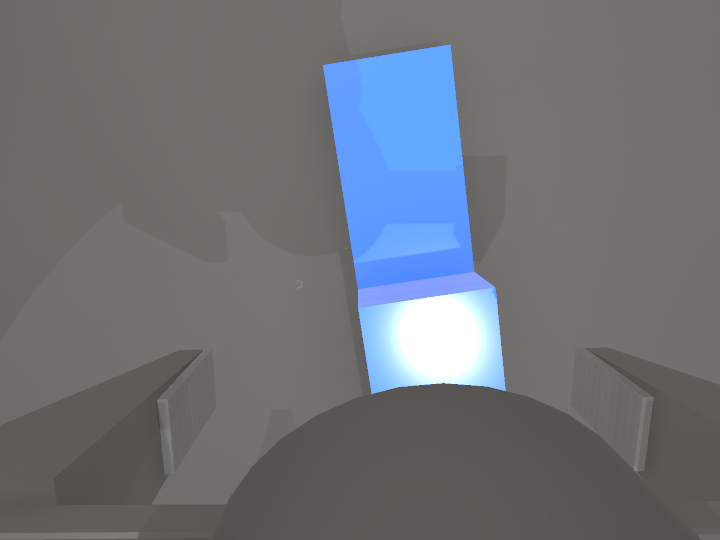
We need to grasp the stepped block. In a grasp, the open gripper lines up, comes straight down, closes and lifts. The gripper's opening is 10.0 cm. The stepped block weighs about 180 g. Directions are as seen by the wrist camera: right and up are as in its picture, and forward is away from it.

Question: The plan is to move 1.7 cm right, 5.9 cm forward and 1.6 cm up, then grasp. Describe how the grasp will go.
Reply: It's held firmly, and lifts cleanly.

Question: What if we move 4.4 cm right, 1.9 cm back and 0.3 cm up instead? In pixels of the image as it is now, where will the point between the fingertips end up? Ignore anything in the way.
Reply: (584, 385)

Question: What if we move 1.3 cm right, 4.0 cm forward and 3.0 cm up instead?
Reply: (419, 269)

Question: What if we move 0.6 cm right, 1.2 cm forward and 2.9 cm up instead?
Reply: (409, 274)

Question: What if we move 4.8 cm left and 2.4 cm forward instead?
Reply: (245, 360)
